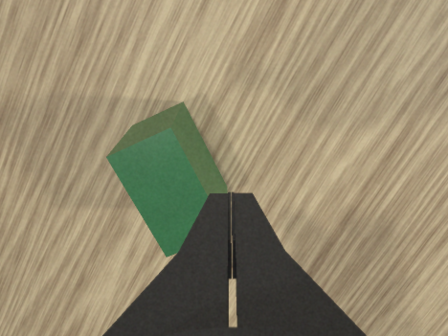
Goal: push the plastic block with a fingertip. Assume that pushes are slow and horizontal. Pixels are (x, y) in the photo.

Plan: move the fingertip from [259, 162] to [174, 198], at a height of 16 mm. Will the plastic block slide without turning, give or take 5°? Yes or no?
No
